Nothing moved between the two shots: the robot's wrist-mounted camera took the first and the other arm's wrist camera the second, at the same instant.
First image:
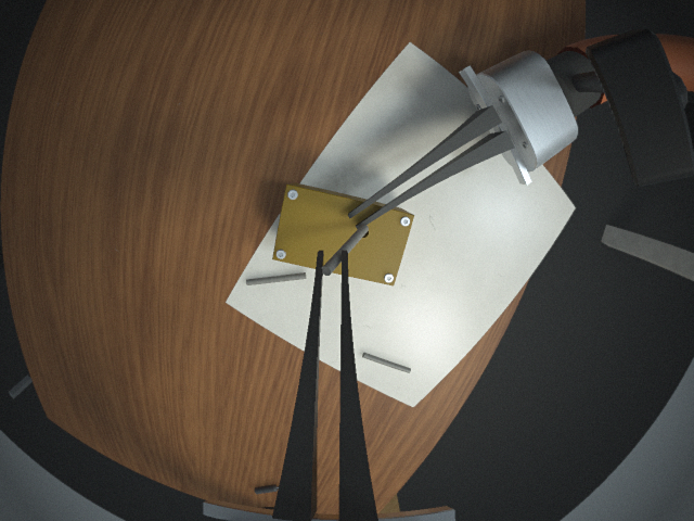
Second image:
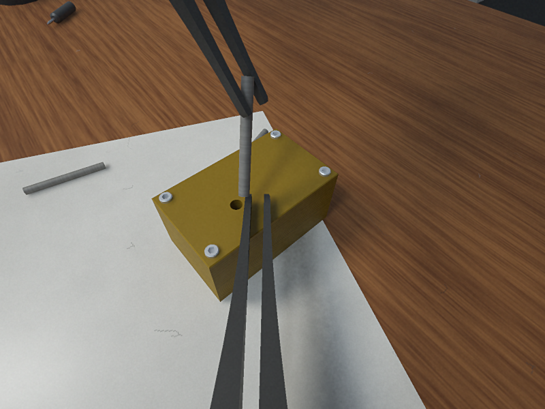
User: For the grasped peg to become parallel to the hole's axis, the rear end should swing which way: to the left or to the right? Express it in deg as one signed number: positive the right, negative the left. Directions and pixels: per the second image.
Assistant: -7

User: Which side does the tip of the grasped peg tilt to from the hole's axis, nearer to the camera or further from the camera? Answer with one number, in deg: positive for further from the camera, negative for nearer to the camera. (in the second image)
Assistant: -29

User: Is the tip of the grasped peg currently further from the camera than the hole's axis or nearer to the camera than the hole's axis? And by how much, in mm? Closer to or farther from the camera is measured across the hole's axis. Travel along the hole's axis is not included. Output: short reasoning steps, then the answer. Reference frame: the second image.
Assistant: The second image: tip at (243, 195), hole at (236, 204)
The first image: tip at (364, 228), hole at (363, 232)
Let g be the gap along the axis, d the offset away from the second image's camera, and s the offset to the right in the second image
s ≈ 4.1 mm
In the second image it looks 4.1 mm out along the axis: 0.61 g + 0.79 d - 0.02 s = 4.1
In the first image it looks 1.7 mm across the axis (right is positive): -0.96 d - 0.29 s = 1.7
Solving: g = 10.8 mm, d = -3.0 mm
Answer: 3.0 mm nearer
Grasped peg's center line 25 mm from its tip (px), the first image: (348, 246)
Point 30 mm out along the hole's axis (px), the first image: (368, 243)
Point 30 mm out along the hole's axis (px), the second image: (231, 161)
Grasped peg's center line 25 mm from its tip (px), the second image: (245, 141)
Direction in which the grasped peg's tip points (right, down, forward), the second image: [-0.07, 0.92, 0.39]
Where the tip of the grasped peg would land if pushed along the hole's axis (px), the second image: (245, 208)
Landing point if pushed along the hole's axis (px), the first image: (362, 225)

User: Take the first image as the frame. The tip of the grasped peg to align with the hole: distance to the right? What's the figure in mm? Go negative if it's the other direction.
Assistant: 0.6
